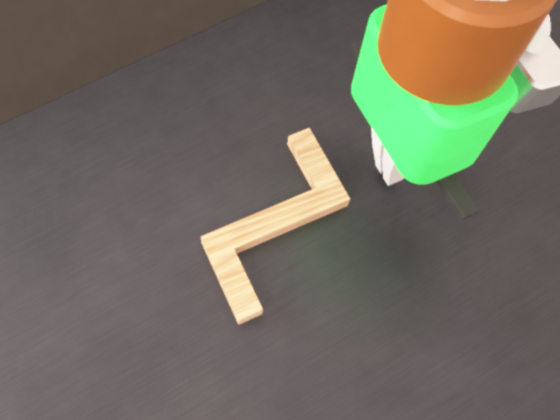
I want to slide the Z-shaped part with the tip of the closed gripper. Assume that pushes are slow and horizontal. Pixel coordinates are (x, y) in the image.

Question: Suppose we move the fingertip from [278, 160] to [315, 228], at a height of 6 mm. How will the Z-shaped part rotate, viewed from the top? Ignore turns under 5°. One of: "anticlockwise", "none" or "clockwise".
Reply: clockwise
